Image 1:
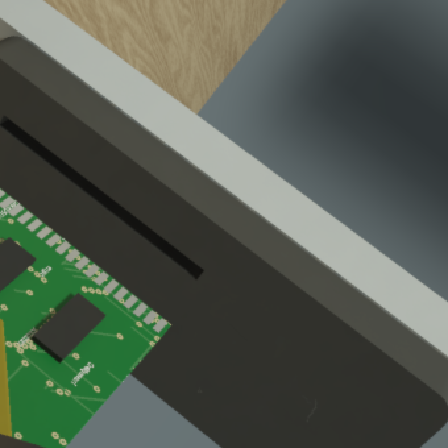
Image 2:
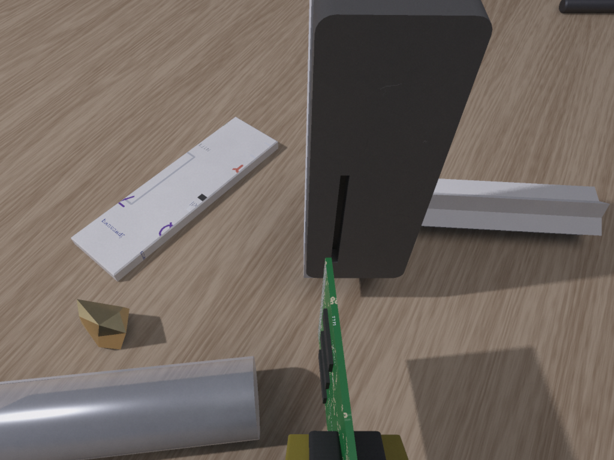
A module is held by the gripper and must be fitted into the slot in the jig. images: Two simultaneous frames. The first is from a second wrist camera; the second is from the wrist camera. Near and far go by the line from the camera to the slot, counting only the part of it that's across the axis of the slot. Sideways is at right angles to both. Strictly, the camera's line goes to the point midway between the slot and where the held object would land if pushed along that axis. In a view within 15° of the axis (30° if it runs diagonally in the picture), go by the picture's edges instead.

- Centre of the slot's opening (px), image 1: (98, 196)
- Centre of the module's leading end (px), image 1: (56, 236)
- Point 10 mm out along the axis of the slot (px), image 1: (76, 213)
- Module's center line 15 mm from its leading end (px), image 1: (10, 275)
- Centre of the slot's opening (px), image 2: (338, 224)
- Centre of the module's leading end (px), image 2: (323, 300)
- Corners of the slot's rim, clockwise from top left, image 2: (340, 175), (349, 175), (337, 262), (330, 262)
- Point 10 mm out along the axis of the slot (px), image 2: (340, 249)
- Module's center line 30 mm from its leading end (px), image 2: (335, 405)
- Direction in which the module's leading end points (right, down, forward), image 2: [-0.07, -0.81, 0.58]
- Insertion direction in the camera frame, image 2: [0.00, -0.81, 0.59]
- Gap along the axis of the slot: 29.7 mm
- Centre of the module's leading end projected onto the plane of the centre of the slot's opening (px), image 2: (320, 219)
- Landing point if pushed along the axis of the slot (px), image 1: (125, 180)
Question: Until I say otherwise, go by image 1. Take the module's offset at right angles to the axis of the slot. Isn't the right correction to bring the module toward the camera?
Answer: No
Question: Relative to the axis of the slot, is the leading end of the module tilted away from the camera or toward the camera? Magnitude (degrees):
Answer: Toward, 4°
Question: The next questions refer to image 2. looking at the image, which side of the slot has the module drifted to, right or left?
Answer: left
